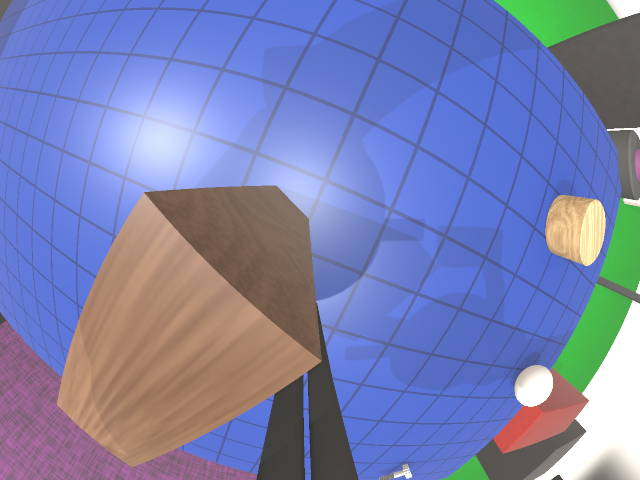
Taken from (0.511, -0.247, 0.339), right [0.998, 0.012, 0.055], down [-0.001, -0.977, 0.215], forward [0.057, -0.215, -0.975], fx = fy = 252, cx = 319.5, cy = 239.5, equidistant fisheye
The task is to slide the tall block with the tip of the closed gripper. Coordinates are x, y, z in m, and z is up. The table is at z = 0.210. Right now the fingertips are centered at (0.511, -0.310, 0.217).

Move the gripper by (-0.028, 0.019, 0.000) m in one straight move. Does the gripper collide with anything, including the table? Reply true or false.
true
